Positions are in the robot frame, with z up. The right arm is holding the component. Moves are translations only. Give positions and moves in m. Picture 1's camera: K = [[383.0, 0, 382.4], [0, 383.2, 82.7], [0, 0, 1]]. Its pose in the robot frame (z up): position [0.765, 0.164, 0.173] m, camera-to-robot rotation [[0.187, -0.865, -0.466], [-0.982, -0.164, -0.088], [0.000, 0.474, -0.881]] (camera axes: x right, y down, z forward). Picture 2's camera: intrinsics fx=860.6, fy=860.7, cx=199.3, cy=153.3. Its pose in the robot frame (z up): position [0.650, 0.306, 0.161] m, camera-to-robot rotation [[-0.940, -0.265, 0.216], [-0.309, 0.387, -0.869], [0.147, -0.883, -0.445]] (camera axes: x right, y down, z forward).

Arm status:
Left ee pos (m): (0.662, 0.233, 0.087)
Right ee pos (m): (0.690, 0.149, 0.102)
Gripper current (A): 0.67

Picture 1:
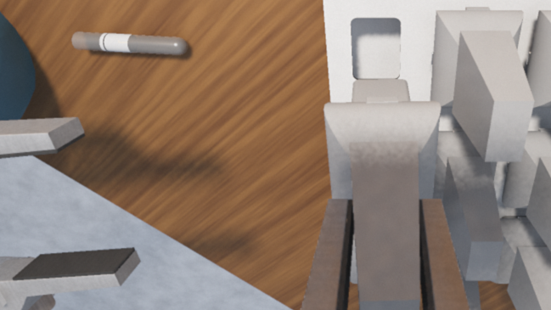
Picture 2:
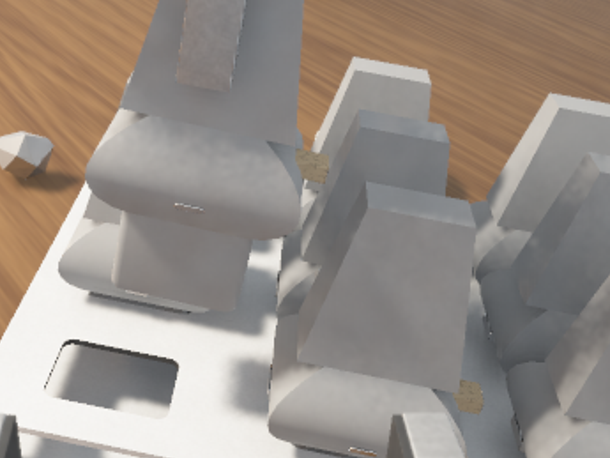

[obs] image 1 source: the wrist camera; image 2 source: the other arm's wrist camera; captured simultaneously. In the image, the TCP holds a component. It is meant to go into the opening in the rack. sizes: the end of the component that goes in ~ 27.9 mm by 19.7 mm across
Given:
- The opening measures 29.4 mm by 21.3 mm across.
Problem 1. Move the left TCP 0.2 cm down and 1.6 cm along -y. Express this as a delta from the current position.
(0.000, -0.016, -0.002)
